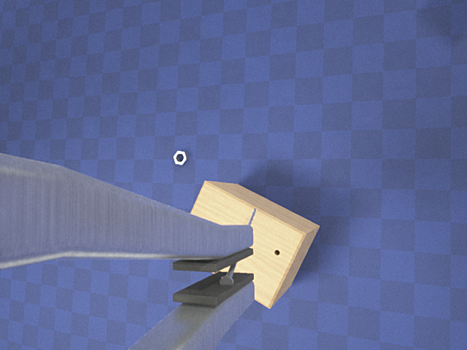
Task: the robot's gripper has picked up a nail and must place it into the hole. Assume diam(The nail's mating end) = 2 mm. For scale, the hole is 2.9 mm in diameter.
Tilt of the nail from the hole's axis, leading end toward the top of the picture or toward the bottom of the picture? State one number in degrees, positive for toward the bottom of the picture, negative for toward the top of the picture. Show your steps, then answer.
Leading end at [255, 208]
50 mm back along its center line: [241, 245]
If it were straight, that would be at [218, 212]
The difference has a component of 38.8 px toward the bottom of the picture
At about 2.52 px/mm, that's 38.8 / 2.52 = 15.4 mm
Its tail end leans asin(15.4 / 50) = 18° that way, so its leading end points toward the top of the picture
Answer: -18
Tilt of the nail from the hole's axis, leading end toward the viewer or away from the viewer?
away
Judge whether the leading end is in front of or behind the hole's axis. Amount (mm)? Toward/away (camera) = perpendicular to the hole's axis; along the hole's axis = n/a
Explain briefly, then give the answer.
Leading end at [255, 208], hole at [277, 252]
Gap along the axis ≈ 1.9 mm
Pushed straight in, it lands at [256, 208]
Its miss has a component of 5.8 px away from the viewer
Scale that way ≈ 1.8 px/mm
Offset = 5.8 / 1.8 = 3.2 mm
Answer: behind, 3.2 mm
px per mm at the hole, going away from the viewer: 1.8
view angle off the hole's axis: 16°
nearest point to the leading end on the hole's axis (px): [276, 253]
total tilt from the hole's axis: 19°
